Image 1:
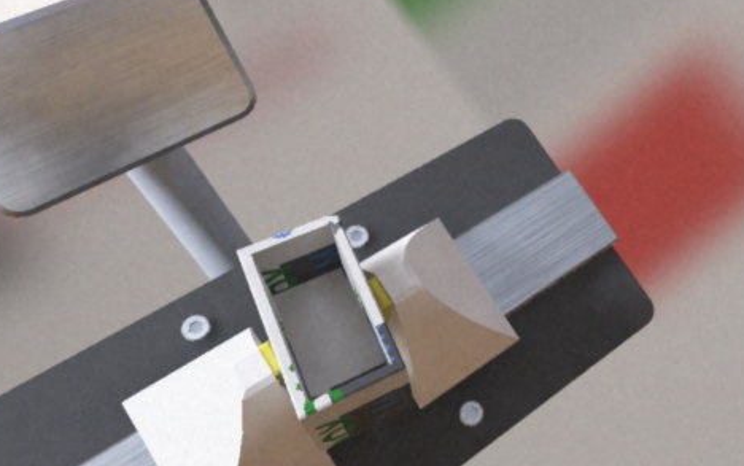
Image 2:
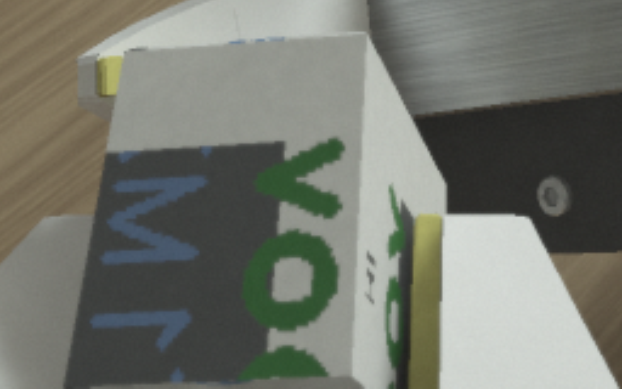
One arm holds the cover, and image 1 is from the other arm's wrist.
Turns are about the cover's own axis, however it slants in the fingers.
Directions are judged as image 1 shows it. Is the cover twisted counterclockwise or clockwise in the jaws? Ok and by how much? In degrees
9° clockwise

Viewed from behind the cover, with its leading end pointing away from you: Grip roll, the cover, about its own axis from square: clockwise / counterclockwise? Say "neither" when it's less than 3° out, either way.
counterclockwise

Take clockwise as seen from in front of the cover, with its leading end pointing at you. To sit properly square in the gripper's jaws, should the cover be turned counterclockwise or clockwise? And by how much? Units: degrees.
9° counterclockwise

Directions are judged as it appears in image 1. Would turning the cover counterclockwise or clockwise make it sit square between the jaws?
counterclockwise
